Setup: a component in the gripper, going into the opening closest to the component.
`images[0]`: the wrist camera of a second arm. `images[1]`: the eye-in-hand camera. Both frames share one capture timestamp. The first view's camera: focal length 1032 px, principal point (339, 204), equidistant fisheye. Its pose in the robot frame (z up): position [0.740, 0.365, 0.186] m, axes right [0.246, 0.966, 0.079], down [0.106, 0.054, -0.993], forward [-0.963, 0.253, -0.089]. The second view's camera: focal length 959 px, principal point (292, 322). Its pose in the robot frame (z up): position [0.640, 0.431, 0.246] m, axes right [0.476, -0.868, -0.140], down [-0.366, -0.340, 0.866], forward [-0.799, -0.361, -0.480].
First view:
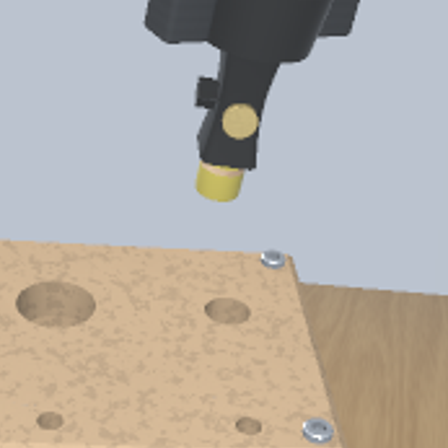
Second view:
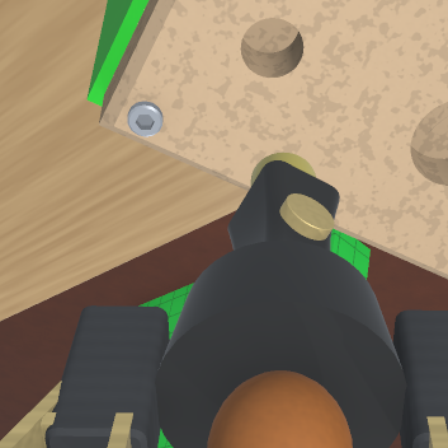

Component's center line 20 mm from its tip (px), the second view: (282, 263)
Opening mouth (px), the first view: (227, 310)
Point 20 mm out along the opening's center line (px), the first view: (240, 224)
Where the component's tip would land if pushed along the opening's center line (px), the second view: (274, 99)
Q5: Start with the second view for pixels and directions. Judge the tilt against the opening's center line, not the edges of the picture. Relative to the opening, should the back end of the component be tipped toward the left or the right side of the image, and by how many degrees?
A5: Toward the right side, 3 degrees
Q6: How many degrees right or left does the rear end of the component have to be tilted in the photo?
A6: 3° right.
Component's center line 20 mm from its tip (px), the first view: (239, 97)
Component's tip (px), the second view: (283, 180)
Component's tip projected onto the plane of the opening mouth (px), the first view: (203, 290)
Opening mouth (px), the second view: (272, 48)
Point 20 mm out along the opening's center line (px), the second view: (279, 114)
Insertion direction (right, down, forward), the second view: [-0.07, -0.64, 0.76]
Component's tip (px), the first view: (216, 190)
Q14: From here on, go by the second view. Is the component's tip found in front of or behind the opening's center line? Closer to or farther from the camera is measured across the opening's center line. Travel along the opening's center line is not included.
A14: Behind
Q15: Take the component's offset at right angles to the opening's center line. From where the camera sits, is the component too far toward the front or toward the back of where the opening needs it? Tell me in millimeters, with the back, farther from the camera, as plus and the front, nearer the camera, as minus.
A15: +8.0 mm
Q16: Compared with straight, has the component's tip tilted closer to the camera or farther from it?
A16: Farther from the camera.
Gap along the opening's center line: 0.0232 m
